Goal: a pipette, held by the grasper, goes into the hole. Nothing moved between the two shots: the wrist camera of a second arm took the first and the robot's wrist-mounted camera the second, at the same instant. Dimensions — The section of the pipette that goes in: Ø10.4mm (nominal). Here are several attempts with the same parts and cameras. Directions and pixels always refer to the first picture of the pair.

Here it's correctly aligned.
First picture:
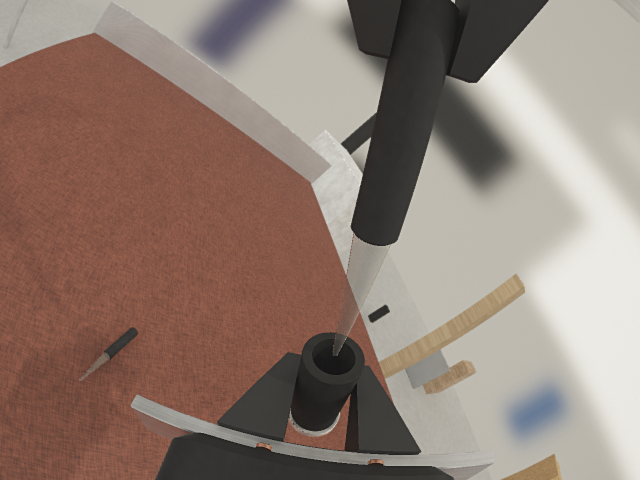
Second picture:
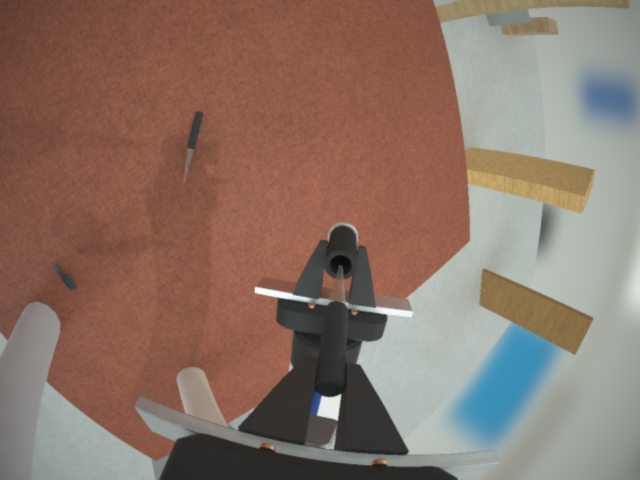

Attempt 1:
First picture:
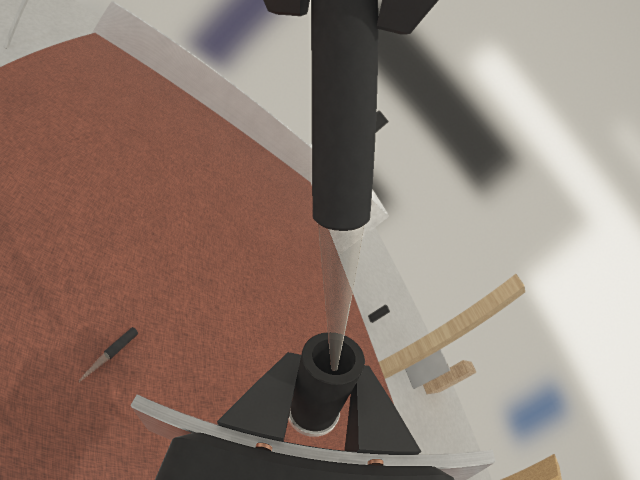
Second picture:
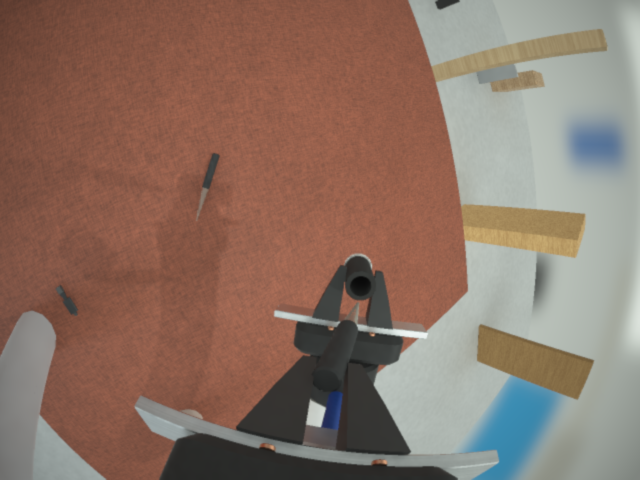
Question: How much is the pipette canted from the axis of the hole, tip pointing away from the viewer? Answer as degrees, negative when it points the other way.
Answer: -2

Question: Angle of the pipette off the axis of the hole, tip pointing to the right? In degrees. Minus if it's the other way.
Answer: +10
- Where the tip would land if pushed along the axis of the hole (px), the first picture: (329, 380)
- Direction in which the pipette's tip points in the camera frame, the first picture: [0.00, 0.88, 0.48]

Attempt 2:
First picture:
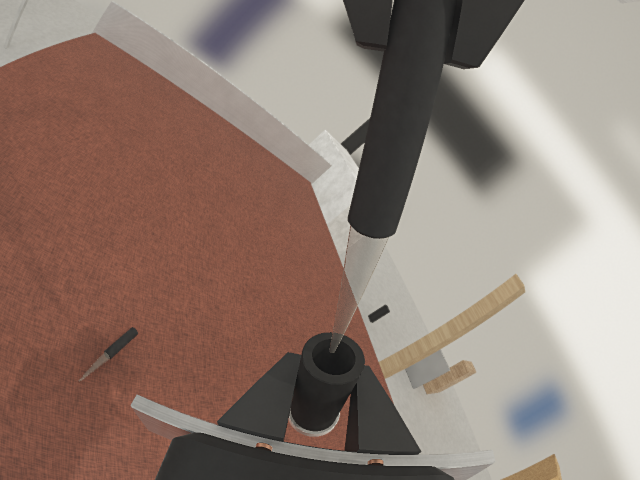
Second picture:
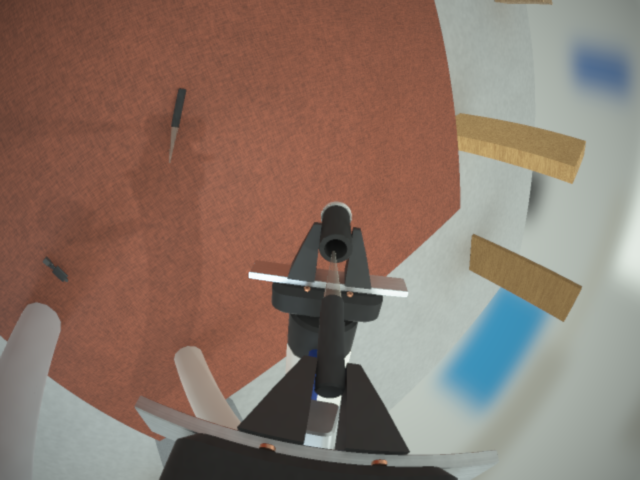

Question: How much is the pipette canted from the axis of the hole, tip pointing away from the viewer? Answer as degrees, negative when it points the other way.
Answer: 0

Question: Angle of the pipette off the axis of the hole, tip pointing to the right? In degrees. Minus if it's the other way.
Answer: 0
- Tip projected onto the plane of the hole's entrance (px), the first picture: (330, 356)
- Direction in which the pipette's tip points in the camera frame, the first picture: [-0.16, 0.83, 0.54]

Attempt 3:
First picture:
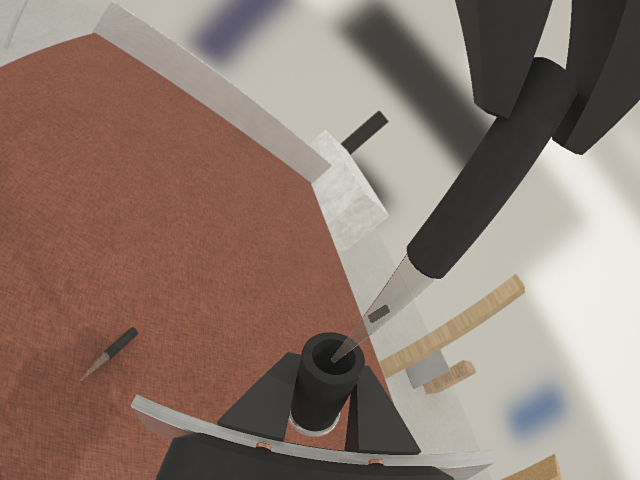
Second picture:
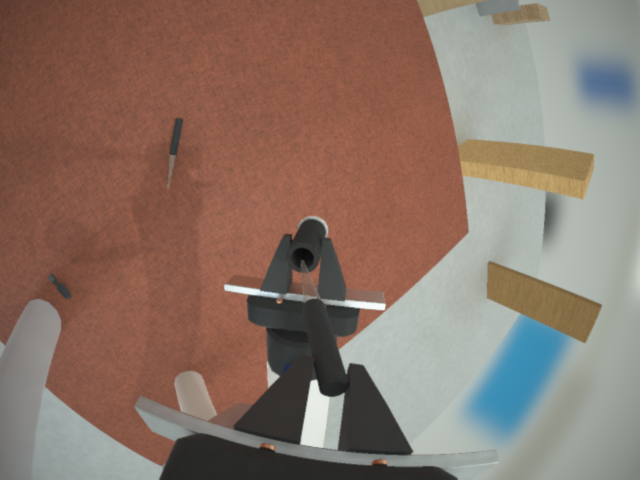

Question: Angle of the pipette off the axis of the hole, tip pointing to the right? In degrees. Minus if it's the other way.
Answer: -16
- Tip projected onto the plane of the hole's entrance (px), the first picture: (333, 360)
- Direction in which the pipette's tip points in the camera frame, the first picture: [-0.41, 0.73, 0.55]

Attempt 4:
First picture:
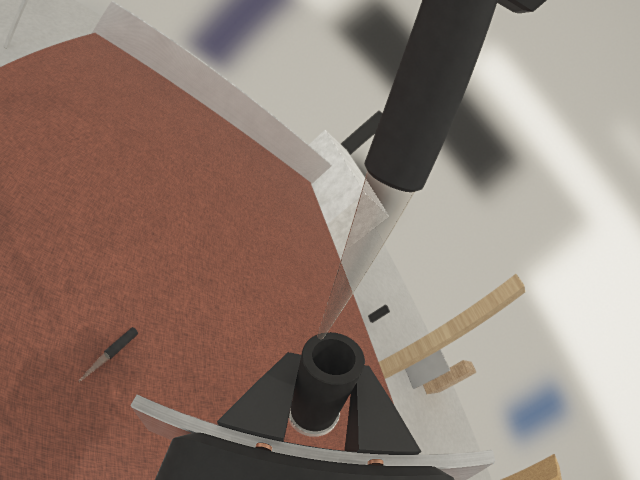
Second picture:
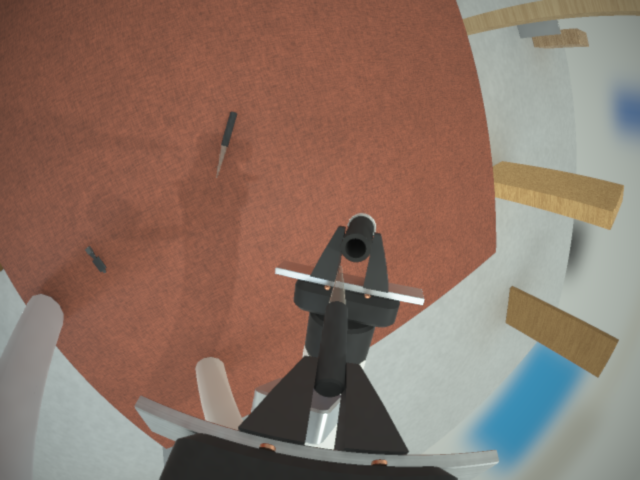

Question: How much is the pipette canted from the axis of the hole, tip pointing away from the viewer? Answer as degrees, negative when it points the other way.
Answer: +1

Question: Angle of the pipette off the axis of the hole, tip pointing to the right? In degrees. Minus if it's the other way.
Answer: -7
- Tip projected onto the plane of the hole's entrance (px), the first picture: (311, 370)
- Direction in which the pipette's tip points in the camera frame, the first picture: [-0.27, 0.78, 0.56]
